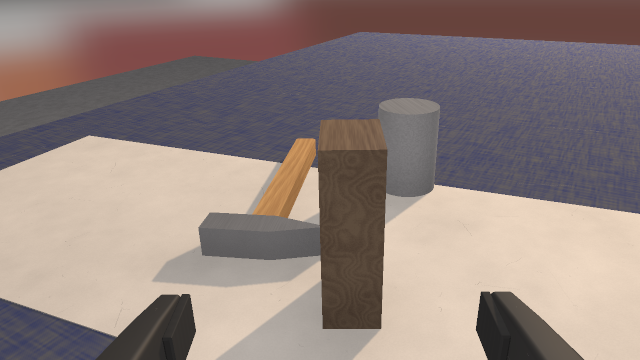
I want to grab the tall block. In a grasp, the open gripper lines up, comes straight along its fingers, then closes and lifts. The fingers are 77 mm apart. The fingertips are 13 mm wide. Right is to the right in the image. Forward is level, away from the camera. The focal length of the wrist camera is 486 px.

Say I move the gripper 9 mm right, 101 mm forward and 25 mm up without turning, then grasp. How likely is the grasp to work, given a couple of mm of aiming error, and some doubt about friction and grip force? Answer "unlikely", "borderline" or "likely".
unlikely

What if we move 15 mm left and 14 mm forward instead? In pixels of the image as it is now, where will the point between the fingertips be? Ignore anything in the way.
[283, 280]

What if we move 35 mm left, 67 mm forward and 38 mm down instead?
[251, 282]
